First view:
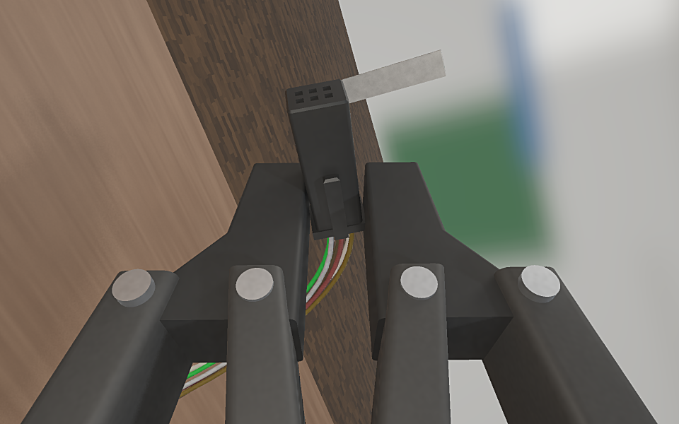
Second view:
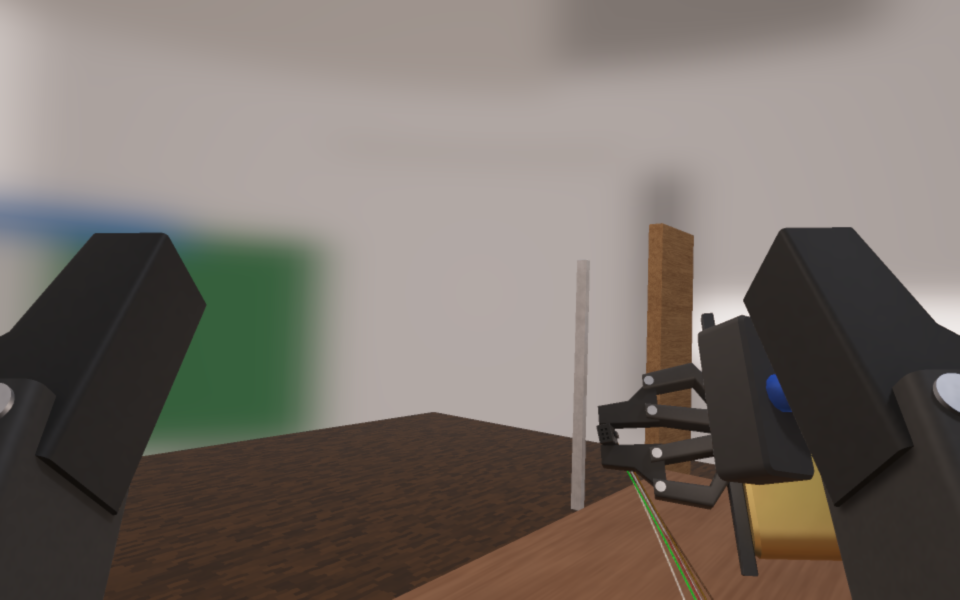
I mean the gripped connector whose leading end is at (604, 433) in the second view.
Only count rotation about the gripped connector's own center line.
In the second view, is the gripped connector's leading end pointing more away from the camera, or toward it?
toward

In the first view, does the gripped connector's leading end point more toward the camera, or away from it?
toward

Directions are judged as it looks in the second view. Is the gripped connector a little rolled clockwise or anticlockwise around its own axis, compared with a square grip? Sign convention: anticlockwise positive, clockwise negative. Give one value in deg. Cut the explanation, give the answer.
8

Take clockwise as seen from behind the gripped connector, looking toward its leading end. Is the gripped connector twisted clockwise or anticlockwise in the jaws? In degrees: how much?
clockwise, 8 degrees

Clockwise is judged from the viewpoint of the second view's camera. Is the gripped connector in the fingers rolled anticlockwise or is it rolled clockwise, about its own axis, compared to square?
anticlockwise
